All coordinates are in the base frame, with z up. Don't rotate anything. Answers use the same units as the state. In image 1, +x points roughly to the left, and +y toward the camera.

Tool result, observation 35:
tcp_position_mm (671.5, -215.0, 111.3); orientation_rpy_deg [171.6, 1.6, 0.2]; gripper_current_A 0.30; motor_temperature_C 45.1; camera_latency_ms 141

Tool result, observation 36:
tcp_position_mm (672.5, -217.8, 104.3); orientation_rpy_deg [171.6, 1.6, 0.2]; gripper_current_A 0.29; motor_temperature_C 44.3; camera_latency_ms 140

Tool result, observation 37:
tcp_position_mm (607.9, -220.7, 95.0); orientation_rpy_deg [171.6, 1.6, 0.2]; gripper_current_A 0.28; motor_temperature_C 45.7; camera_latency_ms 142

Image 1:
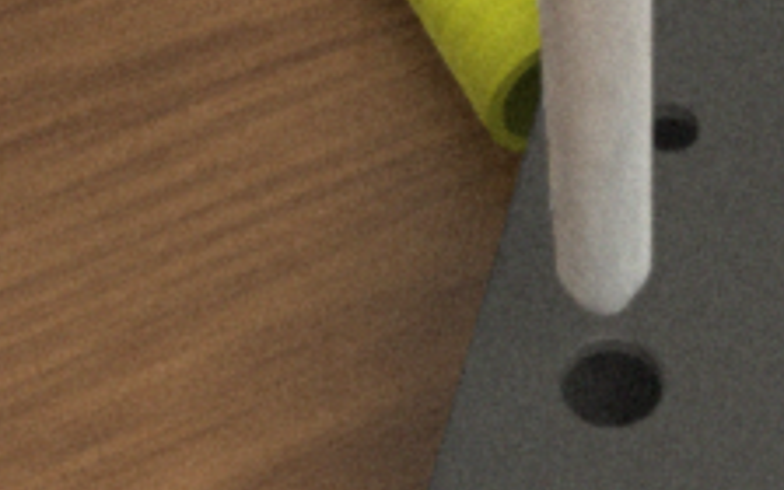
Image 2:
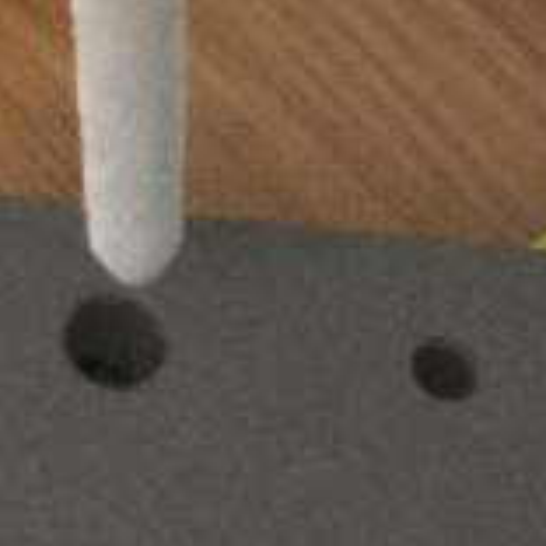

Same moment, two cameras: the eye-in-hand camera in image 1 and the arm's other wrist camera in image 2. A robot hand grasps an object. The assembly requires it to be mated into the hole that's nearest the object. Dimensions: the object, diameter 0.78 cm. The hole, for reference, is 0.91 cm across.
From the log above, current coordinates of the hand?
(607.9, -220.7, 95.0)
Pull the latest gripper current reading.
0.28 A
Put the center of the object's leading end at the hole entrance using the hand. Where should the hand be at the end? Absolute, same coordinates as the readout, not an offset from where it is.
(607.1, -220.6, 81.5)
